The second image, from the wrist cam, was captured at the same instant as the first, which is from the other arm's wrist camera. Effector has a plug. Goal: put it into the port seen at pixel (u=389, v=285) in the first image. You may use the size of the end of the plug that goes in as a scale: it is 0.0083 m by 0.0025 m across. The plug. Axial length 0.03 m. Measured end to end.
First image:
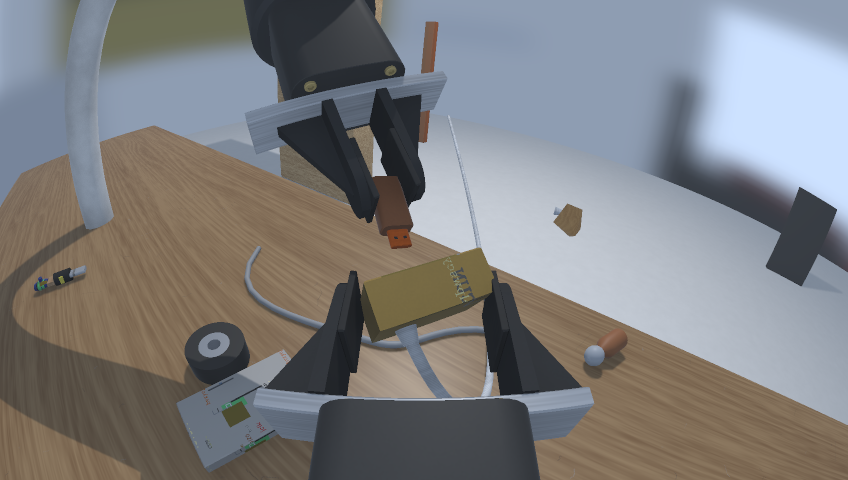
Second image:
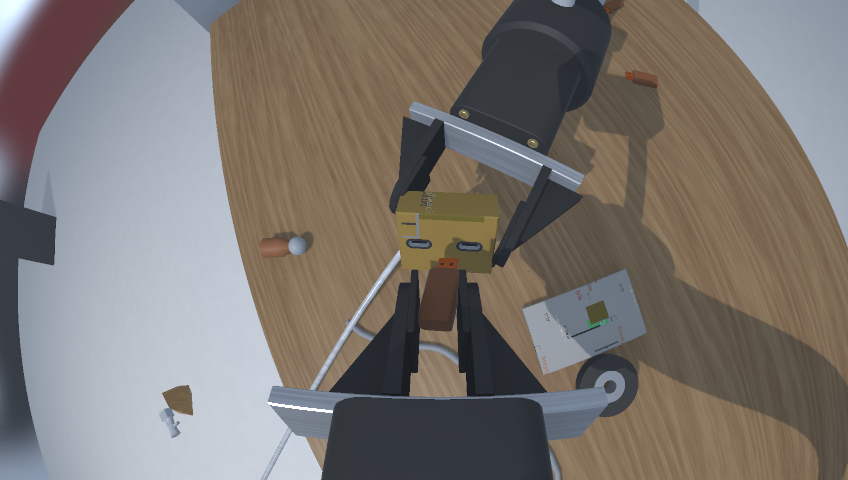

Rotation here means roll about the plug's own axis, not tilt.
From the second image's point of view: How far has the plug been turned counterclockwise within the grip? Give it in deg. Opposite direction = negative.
12
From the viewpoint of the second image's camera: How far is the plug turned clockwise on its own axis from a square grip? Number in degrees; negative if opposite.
-12
